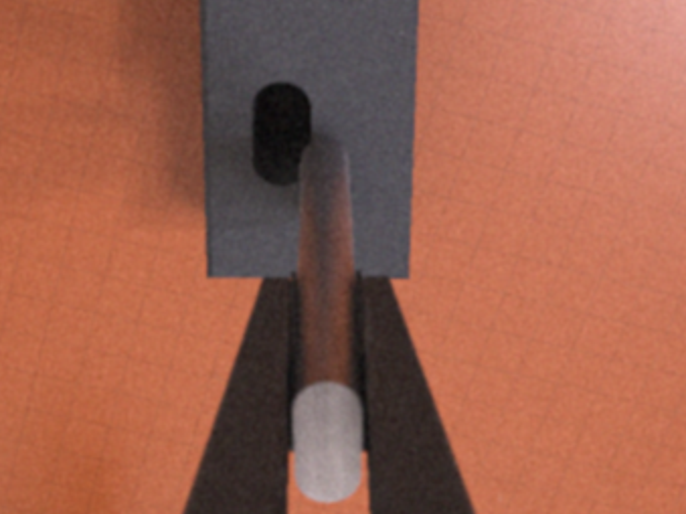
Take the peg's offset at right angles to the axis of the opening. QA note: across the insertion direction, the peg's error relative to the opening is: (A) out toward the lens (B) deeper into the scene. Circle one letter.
B
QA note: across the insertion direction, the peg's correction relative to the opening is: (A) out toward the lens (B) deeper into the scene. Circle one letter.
A
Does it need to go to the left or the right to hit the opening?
left
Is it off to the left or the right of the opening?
right
